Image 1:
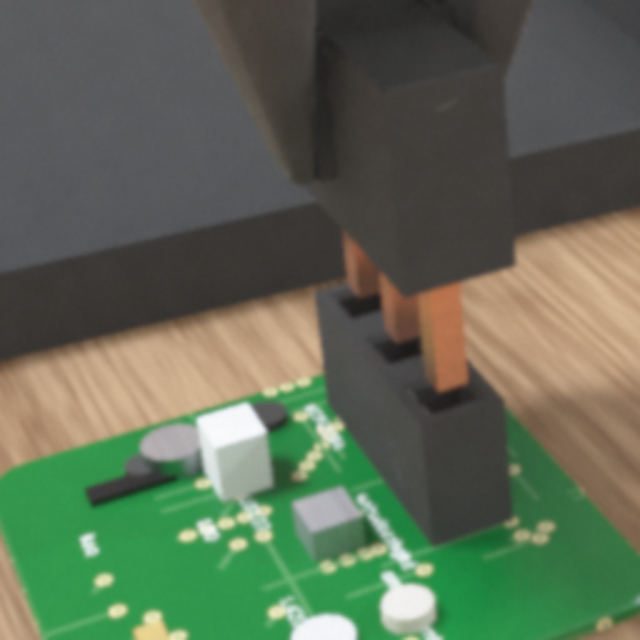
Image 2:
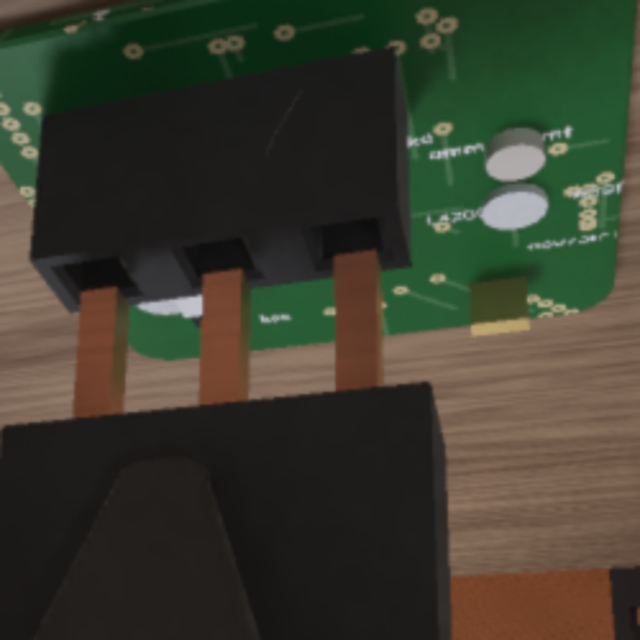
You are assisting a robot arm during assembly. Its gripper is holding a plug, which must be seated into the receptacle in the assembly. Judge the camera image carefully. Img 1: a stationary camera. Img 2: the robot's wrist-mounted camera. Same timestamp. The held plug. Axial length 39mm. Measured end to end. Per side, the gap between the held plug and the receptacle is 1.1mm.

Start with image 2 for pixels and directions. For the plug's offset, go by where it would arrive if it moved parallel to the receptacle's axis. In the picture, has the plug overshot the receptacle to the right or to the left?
It has overshot to the right.

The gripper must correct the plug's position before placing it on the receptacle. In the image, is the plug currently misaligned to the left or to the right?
To the right
